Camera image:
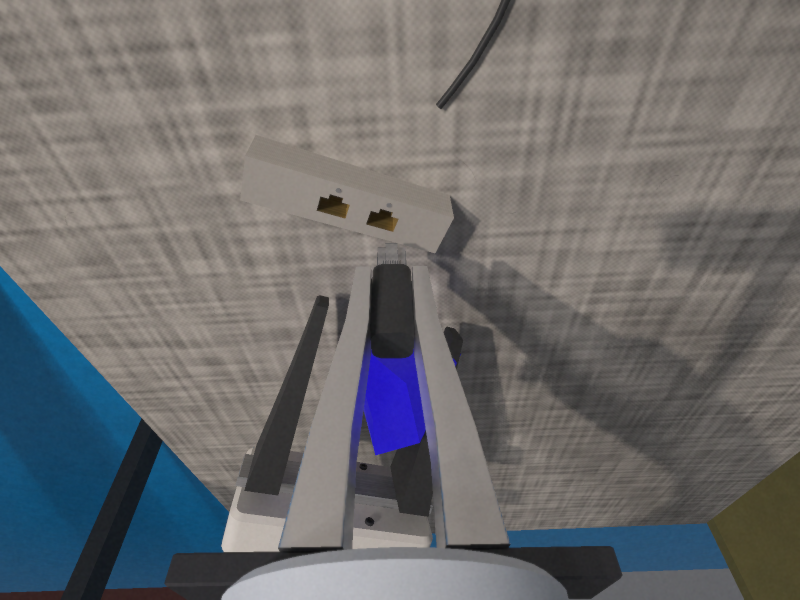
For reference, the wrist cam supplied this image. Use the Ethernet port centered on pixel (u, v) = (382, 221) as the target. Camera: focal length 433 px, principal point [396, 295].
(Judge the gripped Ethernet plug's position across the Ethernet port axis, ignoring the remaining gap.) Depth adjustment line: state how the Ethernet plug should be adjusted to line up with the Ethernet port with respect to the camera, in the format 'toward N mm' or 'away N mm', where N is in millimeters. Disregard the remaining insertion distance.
toward 9.8 mm
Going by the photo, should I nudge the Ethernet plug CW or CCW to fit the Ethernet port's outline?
Nudge it 19° CW.
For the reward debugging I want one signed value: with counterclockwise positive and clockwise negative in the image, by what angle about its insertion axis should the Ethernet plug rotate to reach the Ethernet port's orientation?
-19°
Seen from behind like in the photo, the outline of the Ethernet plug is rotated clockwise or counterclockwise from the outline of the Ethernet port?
counterclockwise
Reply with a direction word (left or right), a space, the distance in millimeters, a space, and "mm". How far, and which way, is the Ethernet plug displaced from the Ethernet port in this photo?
right 3.9 mm
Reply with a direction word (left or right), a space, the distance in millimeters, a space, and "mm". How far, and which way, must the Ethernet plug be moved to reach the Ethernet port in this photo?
left 3.9 mm
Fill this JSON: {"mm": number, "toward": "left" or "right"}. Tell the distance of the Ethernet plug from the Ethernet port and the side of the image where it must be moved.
{"mm": 3.9, "toward": "left"}
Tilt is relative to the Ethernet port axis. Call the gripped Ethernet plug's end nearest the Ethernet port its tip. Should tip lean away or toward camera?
toward
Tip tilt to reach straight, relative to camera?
3° toward the camera.
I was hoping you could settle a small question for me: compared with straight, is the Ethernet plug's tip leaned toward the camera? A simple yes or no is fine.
No
